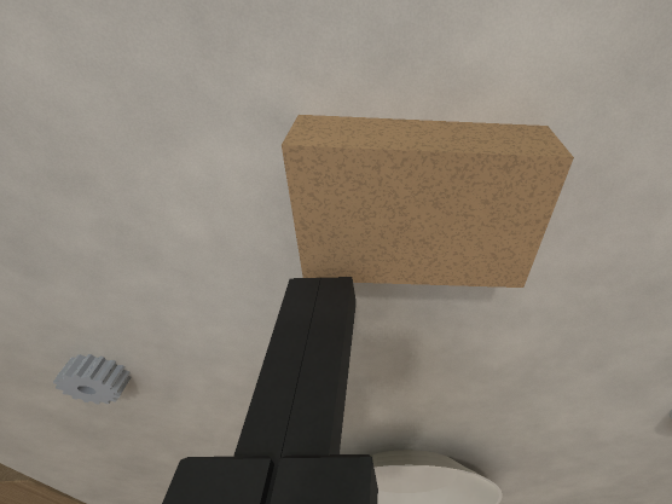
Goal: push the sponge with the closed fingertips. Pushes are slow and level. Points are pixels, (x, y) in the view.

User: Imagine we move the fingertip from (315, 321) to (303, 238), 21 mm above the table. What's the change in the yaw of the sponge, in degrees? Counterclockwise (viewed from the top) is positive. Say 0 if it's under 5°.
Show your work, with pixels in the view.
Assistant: In the view, it goes mostly up.
The center of mass is at (419, 207). Projected to the push's height, it's at (420, 219).
The push's line passes left of the center of mass.
Pushing up, left of the center of mass, turns it clockwise.
Answer: -20
